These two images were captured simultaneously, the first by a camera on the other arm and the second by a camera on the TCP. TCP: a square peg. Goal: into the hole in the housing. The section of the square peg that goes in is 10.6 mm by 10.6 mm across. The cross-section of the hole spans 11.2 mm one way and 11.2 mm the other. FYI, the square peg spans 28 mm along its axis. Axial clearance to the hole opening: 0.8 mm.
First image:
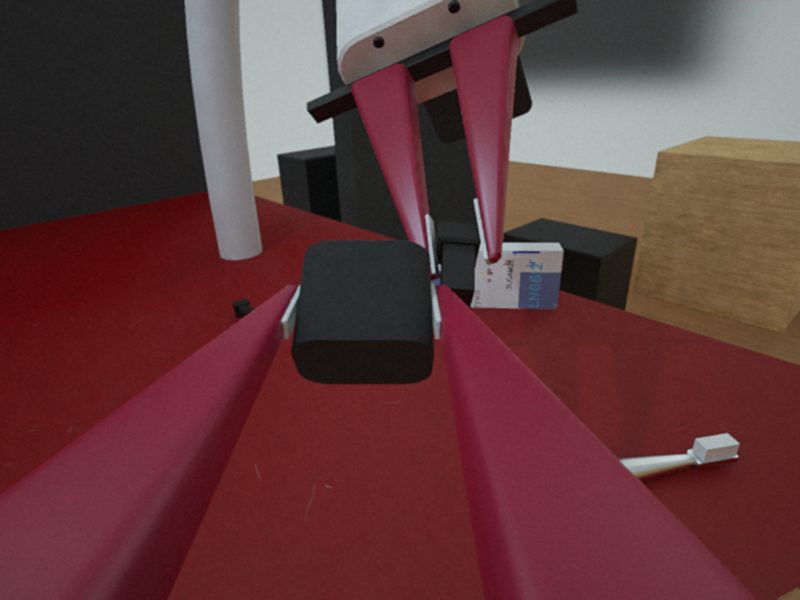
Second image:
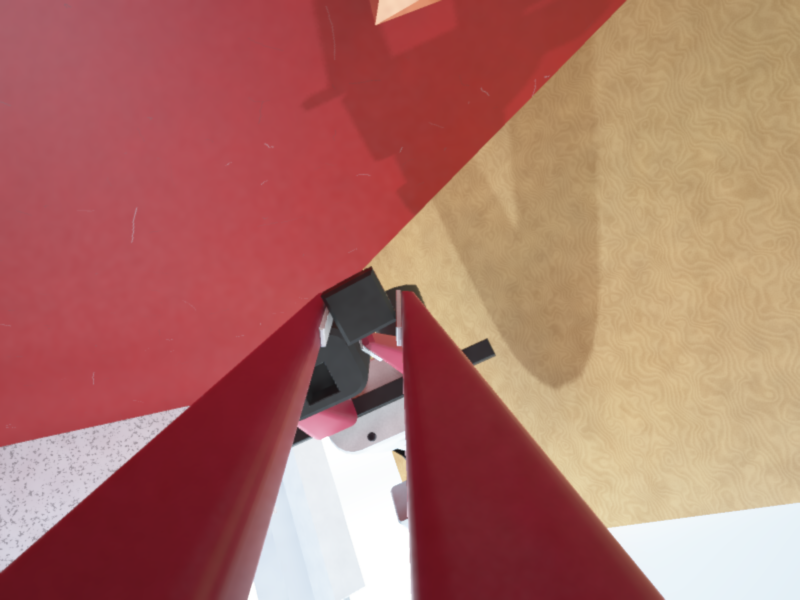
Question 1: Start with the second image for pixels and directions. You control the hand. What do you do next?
Swing the square peg's back end 2 deg left and 5 deg away from the camera, pivoting on its leading end. Move the square peg 4.2 mm left and 34.6 mm away from the camera. Then push it straight in.
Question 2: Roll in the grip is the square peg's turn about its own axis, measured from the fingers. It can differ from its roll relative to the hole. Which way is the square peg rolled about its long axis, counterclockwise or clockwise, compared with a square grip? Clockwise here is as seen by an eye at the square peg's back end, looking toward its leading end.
Counterclockwise
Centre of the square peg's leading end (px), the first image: (456, 298)
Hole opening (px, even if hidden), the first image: (371, 258)
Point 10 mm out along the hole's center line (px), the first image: (372, 232)
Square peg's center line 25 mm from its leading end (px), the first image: (457, 241)
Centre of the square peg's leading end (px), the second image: (359, 290)
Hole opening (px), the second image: (316, 384)
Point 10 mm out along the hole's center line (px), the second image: (311, 397)
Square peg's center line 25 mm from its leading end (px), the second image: (360, 306)
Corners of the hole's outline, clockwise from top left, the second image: (293, 376), (323, 362), (339, 391), (309, 405)
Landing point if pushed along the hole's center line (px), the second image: (360, 290)
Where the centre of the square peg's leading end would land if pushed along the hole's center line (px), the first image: (456, 300)
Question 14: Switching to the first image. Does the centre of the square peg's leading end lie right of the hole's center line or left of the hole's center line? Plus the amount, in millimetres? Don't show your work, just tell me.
Right, 25.9 mm
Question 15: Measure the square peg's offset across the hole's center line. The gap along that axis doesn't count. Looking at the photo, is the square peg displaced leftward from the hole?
No
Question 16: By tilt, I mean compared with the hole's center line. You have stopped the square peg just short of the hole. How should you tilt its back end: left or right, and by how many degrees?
Left, 5°
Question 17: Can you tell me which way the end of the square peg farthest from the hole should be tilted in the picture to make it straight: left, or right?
Left
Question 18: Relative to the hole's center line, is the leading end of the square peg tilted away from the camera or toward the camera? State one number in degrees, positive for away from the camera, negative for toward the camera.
-2
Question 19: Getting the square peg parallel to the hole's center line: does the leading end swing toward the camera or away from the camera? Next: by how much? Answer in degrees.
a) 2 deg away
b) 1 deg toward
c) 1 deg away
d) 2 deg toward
a
